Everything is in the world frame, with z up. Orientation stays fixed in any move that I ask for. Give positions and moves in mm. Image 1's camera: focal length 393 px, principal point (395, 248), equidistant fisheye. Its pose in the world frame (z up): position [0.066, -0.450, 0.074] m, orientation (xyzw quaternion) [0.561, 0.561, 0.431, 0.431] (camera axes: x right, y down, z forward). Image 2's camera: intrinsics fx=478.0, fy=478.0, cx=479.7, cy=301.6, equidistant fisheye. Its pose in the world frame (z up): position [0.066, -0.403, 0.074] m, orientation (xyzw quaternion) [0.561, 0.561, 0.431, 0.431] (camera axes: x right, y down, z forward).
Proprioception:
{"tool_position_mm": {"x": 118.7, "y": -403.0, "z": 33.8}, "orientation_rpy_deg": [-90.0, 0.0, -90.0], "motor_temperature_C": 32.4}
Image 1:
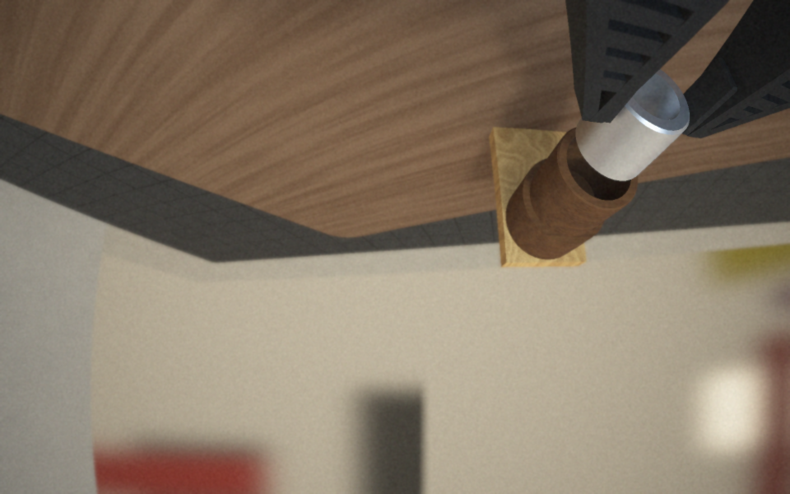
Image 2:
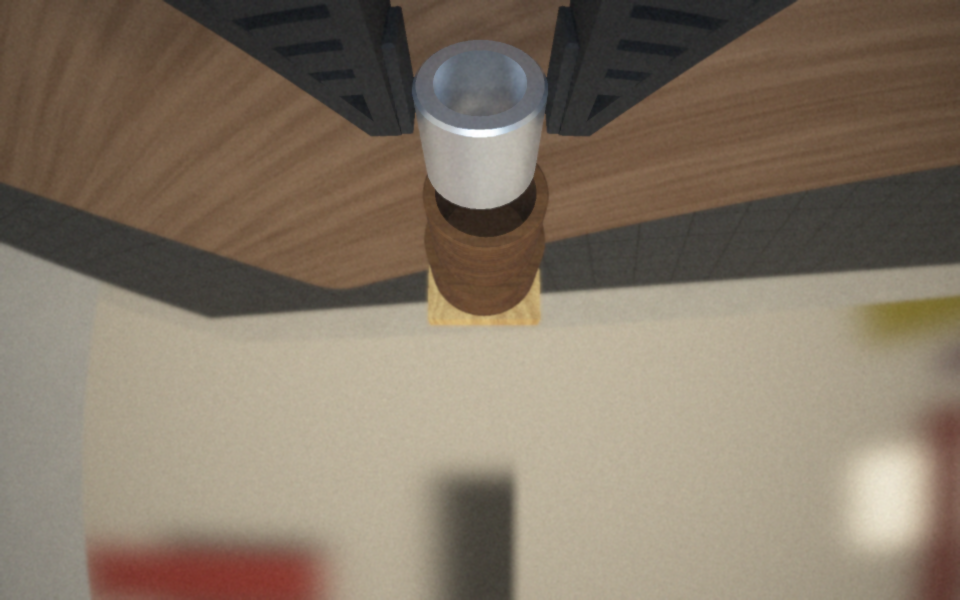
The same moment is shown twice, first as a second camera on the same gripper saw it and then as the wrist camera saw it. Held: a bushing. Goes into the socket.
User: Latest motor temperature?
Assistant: 32.4 C
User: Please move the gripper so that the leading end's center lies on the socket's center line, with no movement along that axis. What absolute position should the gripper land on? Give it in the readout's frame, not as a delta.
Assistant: {"x": 118.7, "y": -402.1, "z": 35.0}
